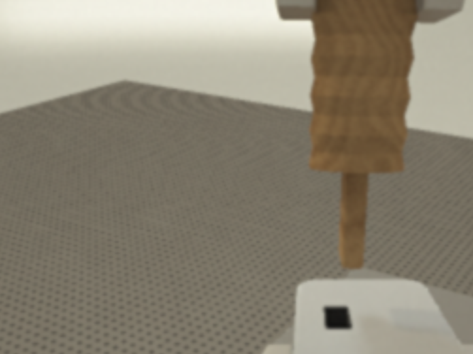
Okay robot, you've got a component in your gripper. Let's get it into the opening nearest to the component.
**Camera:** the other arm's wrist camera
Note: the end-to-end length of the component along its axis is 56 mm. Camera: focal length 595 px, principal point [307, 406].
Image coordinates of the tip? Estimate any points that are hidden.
[350, 260]

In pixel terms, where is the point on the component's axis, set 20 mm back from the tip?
[356, 144]

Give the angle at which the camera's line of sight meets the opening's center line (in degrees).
71

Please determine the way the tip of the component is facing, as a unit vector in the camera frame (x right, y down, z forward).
[-0.02, 0.88, 0.47]

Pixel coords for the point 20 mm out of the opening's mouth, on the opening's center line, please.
[339, 209]

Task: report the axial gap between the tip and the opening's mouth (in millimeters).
10.5

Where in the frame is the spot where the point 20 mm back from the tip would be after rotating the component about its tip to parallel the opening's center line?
[354, 144]

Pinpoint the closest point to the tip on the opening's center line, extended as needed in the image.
[338, 262]

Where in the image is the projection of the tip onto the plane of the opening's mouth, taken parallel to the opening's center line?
[348, 313]

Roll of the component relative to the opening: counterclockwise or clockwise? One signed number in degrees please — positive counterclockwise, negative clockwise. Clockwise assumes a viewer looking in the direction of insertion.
0

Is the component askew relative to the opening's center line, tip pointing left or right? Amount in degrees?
1° left

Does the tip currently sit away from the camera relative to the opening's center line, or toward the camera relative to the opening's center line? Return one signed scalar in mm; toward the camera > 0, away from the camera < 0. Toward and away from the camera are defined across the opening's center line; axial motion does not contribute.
-2.1
